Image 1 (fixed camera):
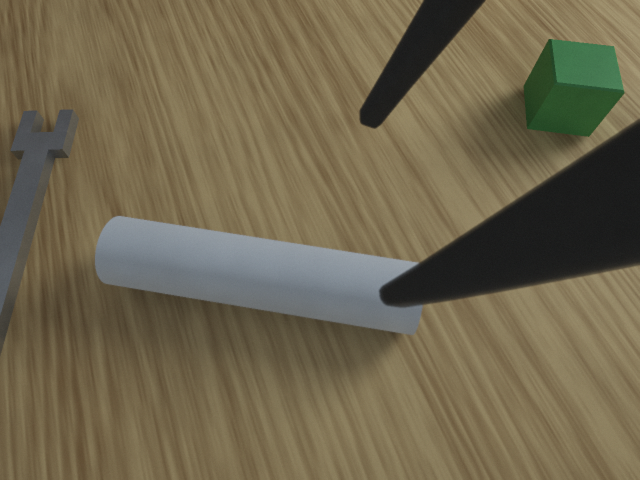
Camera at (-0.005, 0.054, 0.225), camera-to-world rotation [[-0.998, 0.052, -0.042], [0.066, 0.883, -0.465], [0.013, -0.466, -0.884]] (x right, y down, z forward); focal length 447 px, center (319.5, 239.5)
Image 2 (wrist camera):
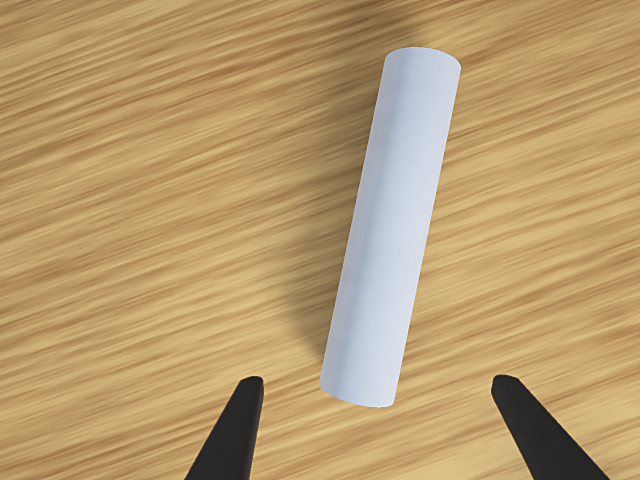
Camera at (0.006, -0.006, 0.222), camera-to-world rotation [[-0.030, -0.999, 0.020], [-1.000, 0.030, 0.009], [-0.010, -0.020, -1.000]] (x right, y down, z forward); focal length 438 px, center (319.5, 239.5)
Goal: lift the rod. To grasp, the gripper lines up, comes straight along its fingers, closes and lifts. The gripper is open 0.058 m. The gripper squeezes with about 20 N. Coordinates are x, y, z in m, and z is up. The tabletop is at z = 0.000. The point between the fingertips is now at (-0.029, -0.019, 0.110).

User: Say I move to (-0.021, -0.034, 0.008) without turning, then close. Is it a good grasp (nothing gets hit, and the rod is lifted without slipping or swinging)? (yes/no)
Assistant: yes

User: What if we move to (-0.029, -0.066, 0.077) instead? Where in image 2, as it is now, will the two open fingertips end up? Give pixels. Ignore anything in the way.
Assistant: (420, 350) and (597, 349)

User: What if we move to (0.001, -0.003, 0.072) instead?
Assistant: (230, 263) and (399, 262)

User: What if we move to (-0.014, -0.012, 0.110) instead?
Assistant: (235, 325) and (463, 324)

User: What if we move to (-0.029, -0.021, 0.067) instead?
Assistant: (288, 347) and (453, 346)
